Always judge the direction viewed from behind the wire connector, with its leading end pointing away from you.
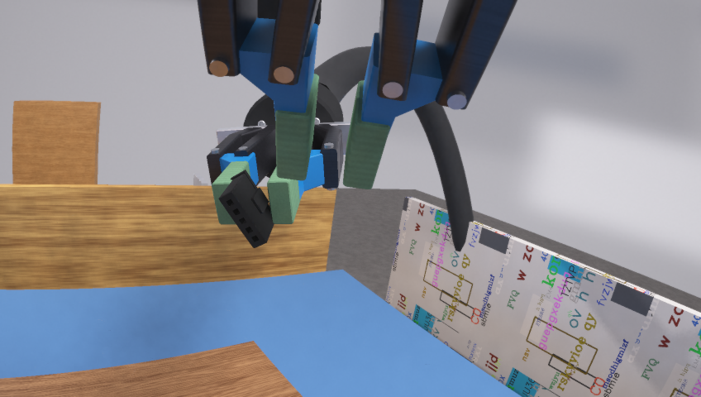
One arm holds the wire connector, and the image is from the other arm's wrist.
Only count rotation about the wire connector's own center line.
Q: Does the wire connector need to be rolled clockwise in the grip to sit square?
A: No
